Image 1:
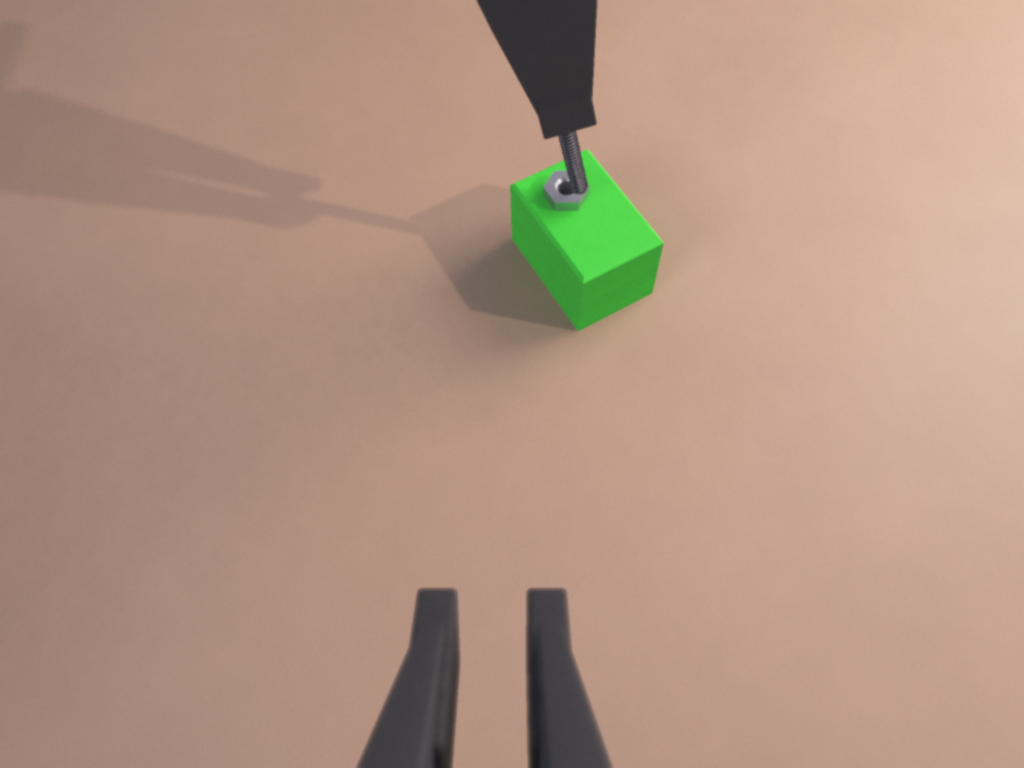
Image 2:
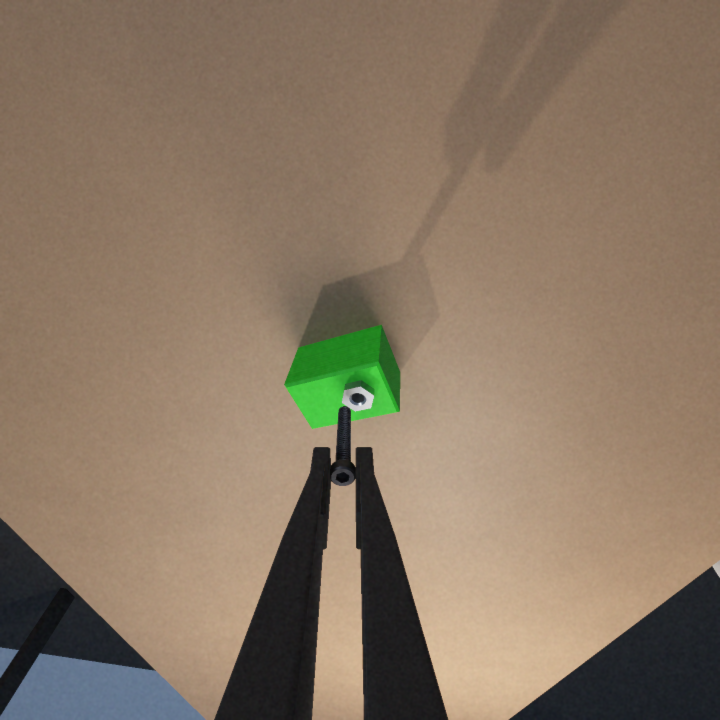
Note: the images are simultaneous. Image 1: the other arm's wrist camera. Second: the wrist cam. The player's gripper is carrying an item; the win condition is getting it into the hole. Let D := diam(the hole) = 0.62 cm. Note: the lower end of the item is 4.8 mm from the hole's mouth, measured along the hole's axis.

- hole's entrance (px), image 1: (566, 186)
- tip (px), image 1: (580, 188)
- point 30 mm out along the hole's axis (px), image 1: (570, 123)
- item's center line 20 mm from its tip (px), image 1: (569, 144)
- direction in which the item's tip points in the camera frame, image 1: [0.23, 0.51, 0.83]
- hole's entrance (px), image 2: (357, 399)
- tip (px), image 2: (344, 411)
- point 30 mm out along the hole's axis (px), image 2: (350, 450)
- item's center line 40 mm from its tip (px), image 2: (342, 472)
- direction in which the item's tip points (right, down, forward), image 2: [0.00, -0.44, 0.90]
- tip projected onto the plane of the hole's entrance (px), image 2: (345, 403)
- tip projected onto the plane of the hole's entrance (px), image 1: (579, 197)
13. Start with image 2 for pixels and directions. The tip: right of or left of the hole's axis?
left
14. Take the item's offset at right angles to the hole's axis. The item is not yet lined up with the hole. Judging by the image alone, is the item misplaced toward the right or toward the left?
Toward the left
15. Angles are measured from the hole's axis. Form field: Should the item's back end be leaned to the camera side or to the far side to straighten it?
The back end should be leaned 11.9° to the far side.
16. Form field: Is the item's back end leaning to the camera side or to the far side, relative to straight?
The back end leans 11.9° to the camera side.
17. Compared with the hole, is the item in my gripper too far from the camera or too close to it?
It's too far from the camera.
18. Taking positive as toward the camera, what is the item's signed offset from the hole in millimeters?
-4 mm
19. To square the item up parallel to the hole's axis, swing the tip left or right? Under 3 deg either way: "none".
right
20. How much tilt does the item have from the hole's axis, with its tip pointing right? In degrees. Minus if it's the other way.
-4.7
